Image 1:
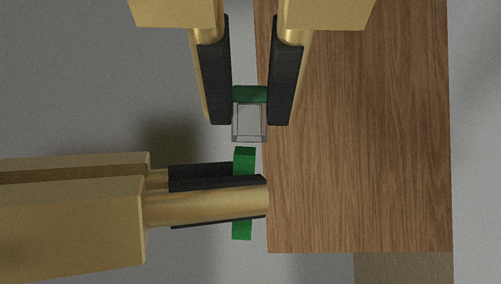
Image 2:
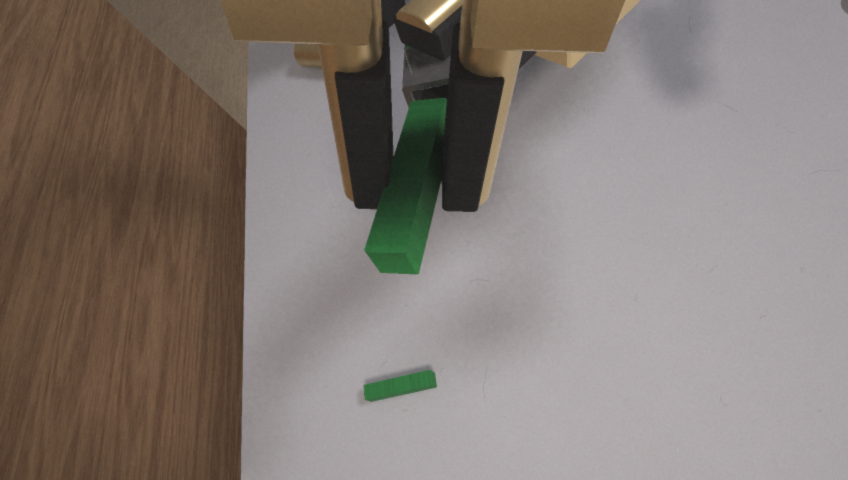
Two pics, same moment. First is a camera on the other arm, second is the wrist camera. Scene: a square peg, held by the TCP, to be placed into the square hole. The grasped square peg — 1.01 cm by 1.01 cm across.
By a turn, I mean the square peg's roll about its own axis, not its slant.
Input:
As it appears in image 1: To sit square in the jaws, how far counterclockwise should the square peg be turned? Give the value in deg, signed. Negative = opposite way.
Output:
+19
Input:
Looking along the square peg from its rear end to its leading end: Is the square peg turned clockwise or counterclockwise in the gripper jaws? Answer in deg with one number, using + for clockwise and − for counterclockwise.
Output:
-19
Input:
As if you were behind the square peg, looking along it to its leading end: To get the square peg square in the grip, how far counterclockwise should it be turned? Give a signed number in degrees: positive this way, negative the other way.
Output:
-19
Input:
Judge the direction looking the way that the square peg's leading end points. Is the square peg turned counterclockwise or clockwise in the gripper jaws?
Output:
Counterclockwise
